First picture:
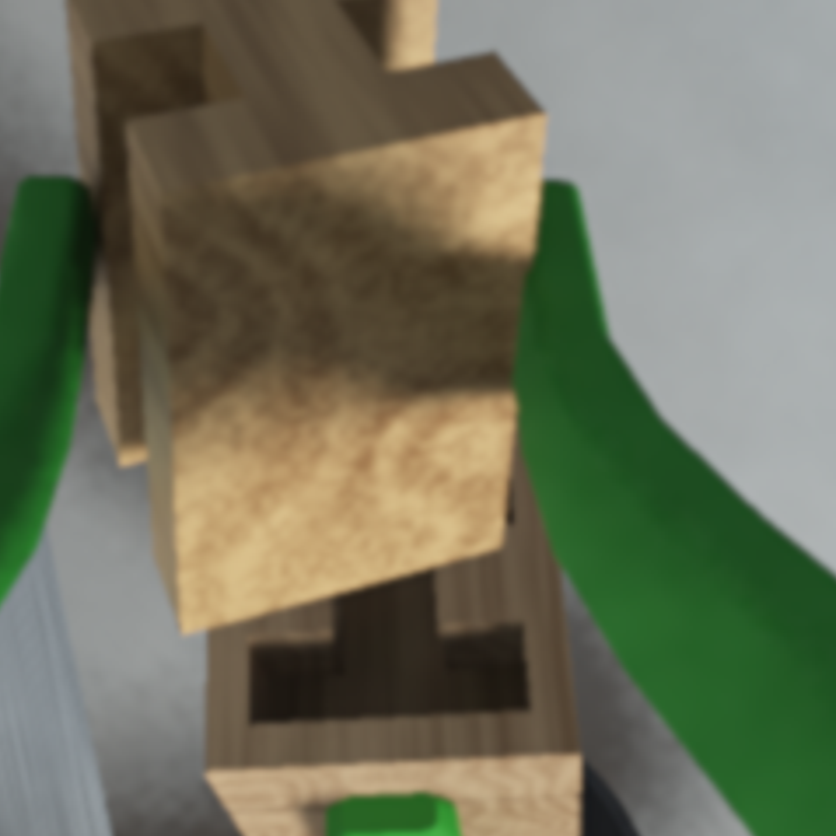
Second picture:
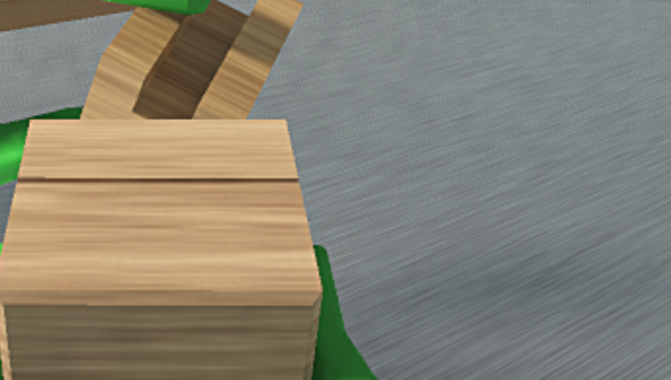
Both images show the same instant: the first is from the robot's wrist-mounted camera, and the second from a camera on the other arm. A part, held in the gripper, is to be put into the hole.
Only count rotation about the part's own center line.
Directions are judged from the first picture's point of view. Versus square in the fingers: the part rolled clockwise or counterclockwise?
counterclockwise
